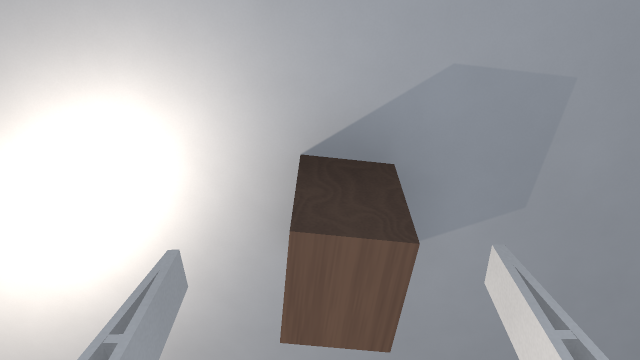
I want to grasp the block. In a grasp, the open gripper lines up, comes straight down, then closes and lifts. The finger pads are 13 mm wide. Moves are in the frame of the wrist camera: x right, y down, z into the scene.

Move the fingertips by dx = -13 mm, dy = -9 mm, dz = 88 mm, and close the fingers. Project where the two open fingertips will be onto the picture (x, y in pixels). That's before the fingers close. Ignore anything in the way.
[217, 211] and [386, 208]

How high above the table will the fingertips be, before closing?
25 mm

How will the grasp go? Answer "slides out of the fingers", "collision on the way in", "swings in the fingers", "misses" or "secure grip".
collision on the way in

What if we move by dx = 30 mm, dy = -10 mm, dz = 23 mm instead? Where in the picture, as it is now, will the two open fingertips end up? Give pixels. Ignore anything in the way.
[298, 223] and [552, 218]

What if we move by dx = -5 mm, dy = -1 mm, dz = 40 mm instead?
[205, 243] and [428, 239]

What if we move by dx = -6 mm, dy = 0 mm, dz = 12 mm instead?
[176, 260] and [451, 256]

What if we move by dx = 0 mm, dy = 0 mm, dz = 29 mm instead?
[211, 250] and [453, 246]

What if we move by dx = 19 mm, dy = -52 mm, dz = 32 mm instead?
[268, 100] and [505, 94]

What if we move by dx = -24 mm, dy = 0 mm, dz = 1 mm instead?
[98, 267] and [397, 263]

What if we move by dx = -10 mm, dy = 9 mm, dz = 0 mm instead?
[146, 302] and [449, 298]

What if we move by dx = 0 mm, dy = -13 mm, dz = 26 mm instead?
[209, 212] and [455, 208]
